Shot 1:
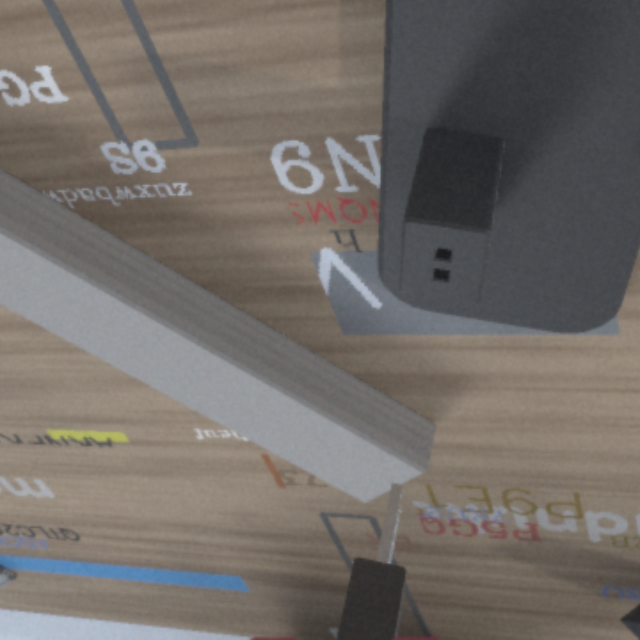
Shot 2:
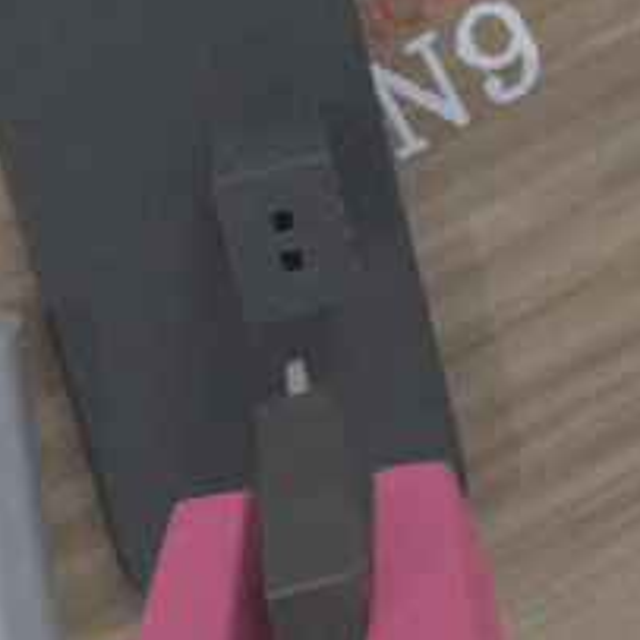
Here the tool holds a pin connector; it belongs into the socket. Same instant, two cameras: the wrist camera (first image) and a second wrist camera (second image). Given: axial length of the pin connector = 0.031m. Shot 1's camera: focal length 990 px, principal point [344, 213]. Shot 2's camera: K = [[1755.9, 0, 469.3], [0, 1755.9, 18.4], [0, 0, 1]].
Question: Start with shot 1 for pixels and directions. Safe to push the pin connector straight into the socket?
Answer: Yes. It's lined up and straight, so push it straight in.
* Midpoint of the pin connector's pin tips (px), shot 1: [396, 496]
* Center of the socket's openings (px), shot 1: [442, 265]
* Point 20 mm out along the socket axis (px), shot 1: [413, 411]
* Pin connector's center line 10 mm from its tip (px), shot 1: [376, 598]
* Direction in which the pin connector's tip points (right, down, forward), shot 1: [0.21, -0.70, 0.68]
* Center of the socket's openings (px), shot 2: [287, 243]
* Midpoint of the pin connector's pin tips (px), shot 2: [302, 393]
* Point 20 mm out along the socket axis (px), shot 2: [297, 338]
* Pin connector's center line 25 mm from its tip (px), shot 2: [322, 595]
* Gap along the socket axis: 29.4 mm
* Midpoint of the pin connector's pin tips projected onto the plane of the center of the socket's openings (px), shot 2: [287, 242]
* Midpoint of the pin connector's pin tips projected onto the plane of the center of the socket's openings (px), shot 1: [442, 265]
